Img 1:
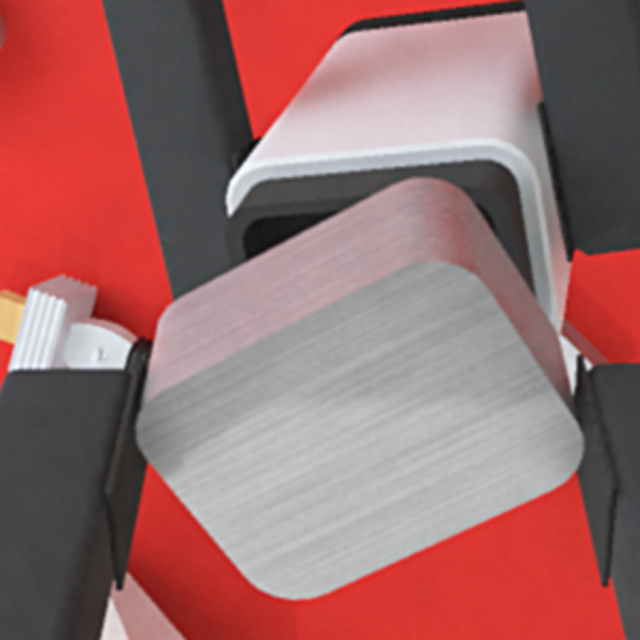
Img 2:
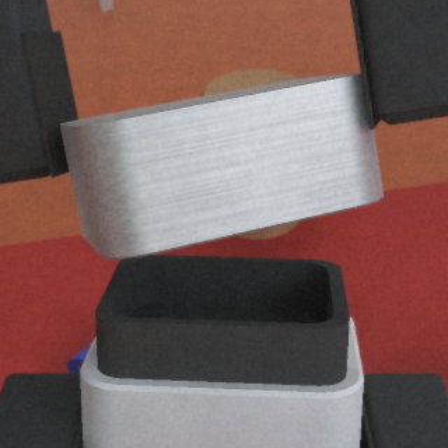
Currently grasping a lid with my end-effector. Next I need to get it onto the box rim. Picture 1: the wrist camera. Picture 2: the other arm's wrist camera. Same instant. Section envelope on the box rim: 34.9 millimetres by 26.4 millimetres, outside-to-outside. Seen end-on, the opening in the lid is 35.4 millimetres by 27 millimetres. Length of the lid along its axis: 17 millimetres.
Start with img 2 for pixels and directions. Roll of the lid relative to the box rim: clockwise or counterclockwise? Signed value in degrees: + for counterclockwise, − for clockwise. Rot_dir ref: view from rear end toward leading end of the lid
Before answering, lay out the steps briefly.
Across its leading end, its midline runs from (91, 246) to (352, 188)
Matched to the box rim, that would run from (93, 238) to (364, 194)
So it's rolled about 20° counterclockwise
Answer: 20
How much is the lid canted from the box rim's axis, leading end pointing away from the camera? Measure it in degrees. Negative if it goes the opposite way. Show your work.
Leading end at (226, 216)
10 mm back along its center line: (214, 148)
If it were straight, that would be at (227, 148)
The difference has a component of 2.3 px away from the camera
At about 1.64 px/mm, that's 2.3 / 1.64 = 1.4 mm
Its rear end leans asin(1.4 / 10) = 8° that way, so its leading end points towards the camera
Answer: -8
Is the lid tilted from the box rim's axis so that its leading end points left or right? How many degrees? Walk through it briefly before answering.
Leading end at (226, 216)
10 mm back along its center line: (214, 148)
If it were straight, that would be at (227, 148)
The difference has a component of 13.1 px left
At about 7.11 px/mm, that's 13.1 / 7.11 = 1.8 mm
Its rear end leans asin(1.8 / 10) = 10° that way, so its leading end points right
Answer: right, 10°
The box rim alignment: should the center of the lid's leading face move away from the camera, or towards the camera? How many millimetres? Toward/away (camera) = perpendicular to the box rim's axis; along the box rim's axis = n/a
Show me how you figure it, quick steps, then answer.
Img 2: leading end at (226, 216), box rim at (225, 287)
Img 1: leading end at (359, 343), box rim at (378, 298)
Let g be the gap along the axis, d the offset away from img 2's camera, and s the offset to the right in img 2
s ≈ 0.0 mm
In img 2 it looks 10.1 mm out along the axis: 0.93 g + 0.38 d = 10.1
In img 1 it looks 0.0 mm across the axis (right is positive): 0.55 d - 0.83 s = 0.0
Solving: g = 10.9 mm, d = 0.0 mm
Answer: 0.0 mm
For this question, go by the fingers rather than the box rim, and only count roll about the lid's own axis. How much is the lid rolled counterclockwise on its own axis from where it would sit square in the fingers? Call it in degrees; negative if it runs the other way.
31
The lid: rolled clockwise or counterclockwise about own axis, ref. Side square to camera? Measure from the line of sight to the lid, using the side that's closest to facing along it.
counterclockwise
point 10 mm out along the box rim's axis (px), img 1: (360, 339)
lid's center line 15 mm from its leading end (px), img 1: (360, 428)
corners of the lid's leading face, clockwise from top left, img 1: (134, 320), (444, 156), (580, 365), (284, 507)
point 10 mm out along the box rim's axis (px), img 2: (226, 223)
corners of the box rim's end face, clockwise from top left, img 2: (123, 253), (340, 260), (351, 329), (89, 320)
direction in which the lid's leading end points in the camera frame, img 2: [0.17, 0.97, 0.16]
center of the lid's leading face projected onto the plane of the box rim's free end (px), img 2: (225, 287)
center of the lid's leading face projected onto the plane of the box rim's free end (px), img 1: (378, 298)
